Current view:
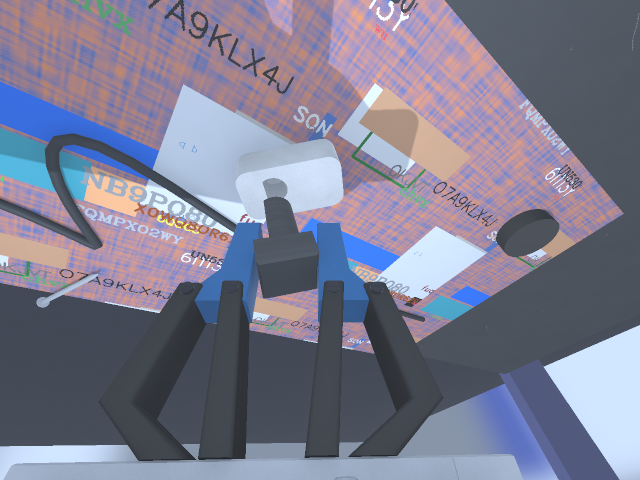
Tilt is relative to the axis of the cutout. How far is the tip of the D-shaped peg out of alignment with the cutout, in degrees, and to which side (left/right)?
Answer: 6 degrees, left
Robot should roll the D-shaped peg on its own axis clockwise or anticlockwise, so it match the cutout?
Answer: anticlockwise
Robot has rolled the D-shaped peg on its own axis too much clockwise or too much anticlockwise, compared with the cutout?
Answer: clockwise
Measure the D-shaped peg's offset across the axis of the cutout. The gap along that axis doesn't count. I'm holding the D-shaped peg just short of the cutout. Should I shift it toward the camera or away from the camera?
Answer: I should shift it away from the camera.
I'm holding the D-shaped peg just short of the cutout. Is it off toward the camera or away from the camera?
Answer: It's off toward the camera.
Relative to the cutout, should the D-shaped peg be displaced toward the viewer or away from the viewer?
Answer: Away from the viewer
